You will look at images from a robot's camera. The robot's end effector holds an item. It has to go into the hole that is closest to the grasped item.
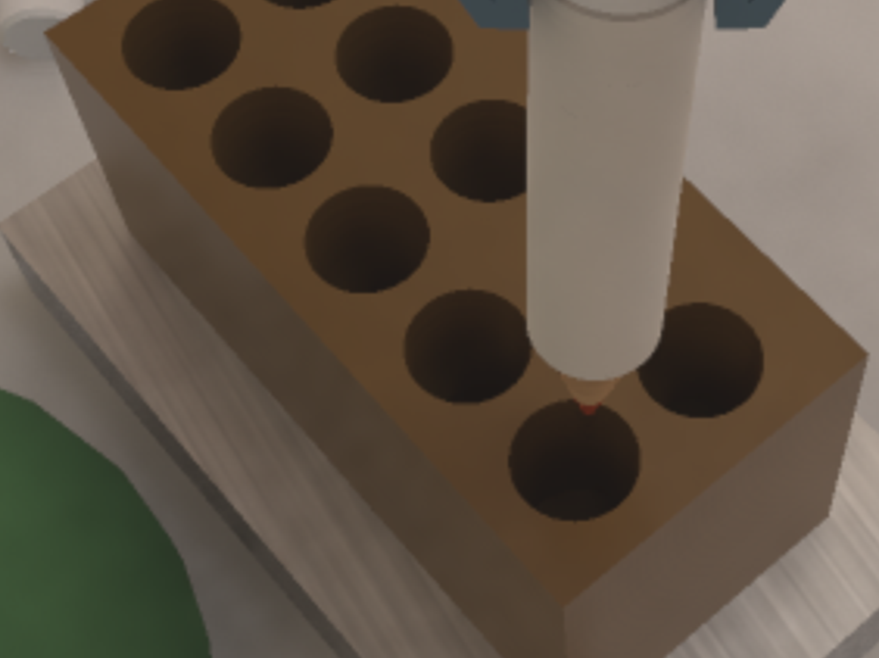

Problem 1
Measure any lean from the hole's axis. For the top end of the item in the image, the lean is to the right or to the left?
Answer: right

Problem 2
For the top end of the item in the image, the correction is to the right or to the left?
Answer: left

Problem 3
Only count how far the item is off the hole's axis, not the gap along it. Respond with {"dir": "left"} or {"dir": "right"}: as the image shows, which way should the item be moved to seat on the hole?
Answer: {"dir": "left"}

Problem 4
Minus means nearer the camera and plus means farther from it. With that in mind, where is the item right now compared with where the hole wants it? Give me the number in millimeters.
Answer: +4 mm

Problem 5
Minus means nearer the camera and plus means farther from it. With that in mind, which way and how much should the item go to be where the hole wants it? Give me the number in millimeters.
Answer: -4 mm

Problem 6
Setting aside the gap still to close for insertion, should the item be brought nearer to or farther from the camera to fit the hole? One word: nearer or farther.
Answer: nearer
